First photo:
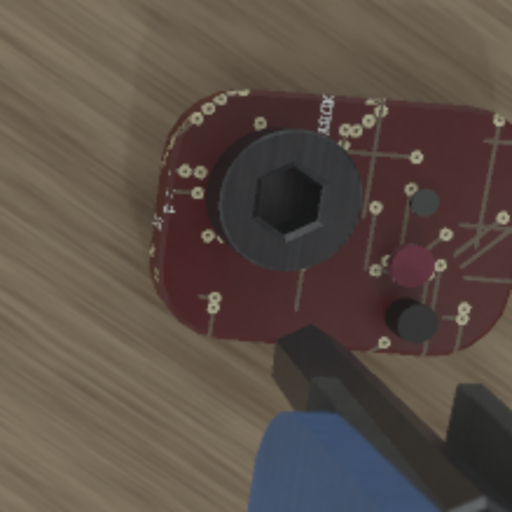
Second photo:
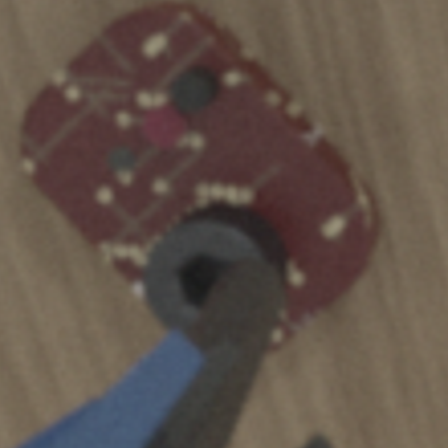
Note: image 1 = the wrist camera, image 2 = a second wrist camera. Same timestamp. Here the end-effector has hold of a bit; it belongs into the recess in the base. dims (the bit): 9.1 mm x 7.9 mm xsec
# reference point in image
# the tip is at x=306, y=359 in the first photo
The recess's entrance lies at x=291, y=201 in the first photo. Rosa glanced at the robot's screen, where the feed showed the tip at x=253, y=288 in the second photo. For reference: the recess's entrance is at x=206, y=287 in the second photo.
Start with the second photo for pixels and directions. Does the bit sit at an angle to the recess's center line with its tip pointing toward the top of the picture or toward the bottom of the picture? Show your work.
Tip at x=253, y=288
10 mm back along its center line: x=238, y=320
If it were straight, that would be at x=234, y=315
The difference has a component of 4.7 px toward the bottom of the picture
At about 8.01 px/mm, that's 4.7 / 8.01 = 0.6 mm
Its rear end leans asin(0.6 / 10) = 3° that way, so its tip points toward the top of the picture
Answer: Up
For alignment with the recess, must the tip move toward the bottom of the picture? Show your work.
Tip at x=253, y=288, recess at x=206, y=287
Gap along the axis ≈ 28.1 mm
Pushed straight in, it lands at x=298, y=226
Its miss has a component of 63.5 px toward the top of the picture
Scale that way ≈ 6.61 px/mm
Offset = 63.5 / 6.61 = 9.6 mm
Answer: Yes
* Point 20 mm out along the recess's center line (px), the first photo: x=327, y=214
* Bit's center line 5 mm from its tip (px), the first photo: x=313, y=367
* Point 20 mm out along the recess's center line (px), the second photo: x=167, y=335
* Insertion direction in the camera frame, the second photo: [0.07, -0.37, 0.93]
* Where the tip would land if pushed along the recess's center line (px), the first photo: x=259, y=320
